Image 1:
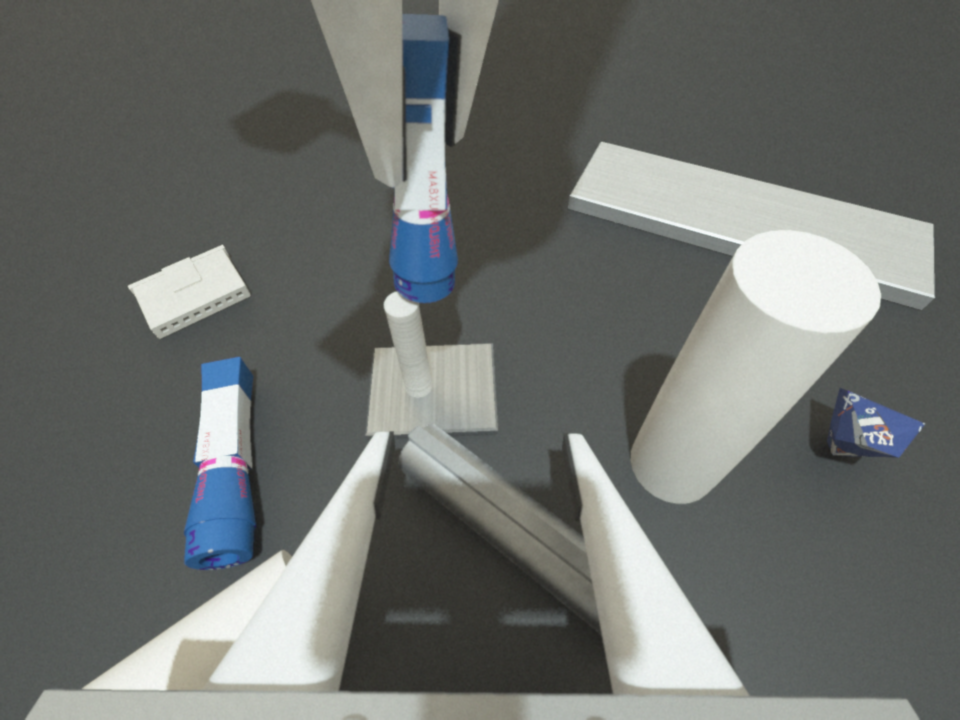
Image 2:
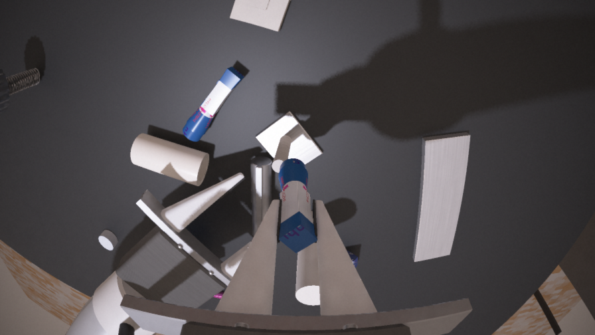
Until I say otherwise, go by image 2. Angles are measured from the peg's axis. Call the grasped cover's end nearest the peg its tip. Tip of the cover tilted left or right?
Left

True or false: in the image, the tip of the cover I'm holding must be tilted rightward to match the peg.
True

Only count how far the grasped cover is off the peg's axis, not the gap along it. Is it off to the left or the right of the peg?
right

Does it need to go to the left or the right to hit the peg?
left
